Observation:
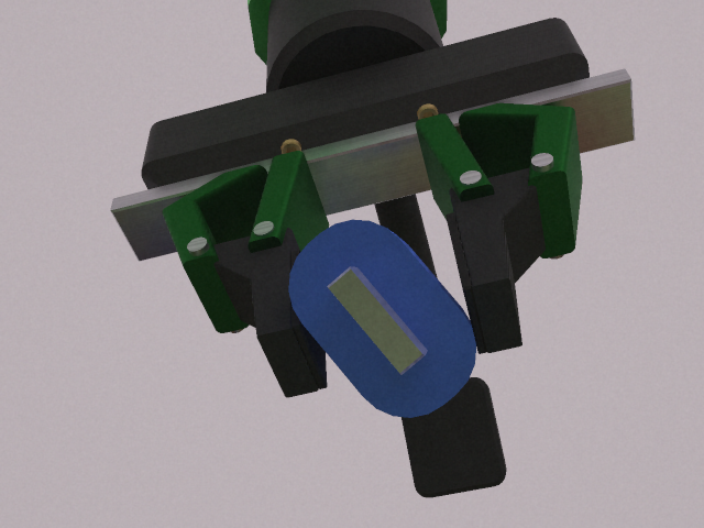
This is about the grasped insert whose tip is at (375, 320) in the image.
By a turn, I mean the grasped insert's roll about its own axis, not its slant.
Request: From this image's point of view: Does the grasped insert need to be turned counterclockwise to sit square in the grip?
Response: No
